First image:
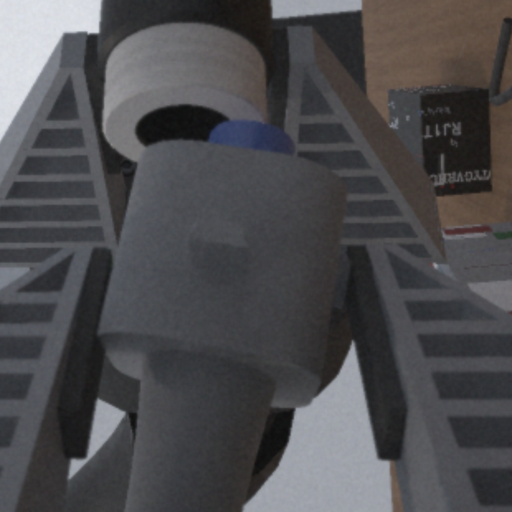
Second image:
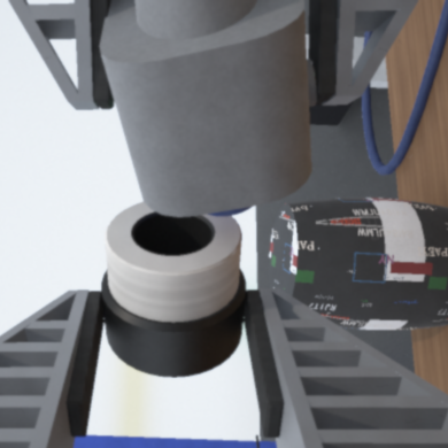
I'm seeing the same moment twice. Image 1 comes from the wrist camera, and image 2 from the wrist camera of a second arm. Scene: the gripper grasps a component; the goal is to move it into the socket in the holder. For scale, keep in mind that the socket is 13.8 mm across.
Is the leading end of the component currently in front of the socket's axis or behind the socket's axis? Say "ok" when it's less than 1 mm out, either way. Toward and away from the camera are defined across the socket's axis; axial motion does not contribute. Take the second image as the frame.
Behind
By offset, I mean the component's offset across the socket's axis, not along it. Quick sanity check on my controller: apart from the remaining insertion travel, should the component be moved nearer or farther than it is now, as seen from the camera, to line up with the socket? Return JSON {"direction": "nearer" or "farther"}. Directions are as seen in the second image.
{"direction": "nearer"}
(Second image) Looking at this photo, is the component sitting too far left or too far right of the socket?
It's sitting too far right.
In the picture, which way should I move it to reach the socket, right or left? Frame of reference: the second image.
left
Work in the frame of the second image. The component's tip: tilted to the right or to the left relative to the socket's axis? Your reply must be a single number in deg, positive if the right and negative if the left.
11
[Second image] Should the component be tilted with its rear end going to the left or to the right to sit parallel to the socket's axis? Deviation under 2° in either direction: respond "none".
Right
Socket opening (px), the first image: [185, 132]
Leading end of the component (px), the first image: [253, 140]
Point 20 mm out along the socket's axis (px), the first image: [183, 256]
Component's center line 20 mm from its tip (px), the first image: [228, 273]
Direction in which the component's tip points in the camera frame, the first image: [0.20, -0.92, 0.35]
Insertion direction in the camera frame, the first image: [0.01, -0.90, 0.44]
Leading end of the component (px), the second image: [228, 196]
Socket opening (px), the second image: [172, 231]
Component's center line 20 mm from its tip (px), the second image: [211, 92]
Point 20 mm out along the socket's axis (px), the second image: [172, 124]
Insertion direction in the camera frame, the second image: [0.03, 0.79, 0.62]
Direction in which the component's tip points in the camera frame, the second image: [0.22, 0.72, 0.66]
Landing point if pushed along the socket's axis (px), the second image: [226, 216]
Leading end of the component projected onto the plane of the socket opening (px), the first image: [252, 114]
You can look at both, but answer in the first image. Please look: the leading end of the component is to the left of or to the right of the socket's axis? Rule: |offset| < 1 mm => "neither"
Right
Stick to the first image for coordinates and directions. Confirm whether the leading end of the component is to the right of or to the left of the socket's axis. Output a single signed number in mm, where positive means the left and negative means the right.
-9.8
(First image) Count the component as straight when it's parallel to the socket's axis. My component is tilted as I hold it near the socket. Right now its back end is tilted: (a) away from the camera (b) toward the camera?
a
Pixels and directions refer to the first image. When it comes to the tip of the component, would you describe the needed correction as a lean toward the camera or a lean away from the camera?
Away
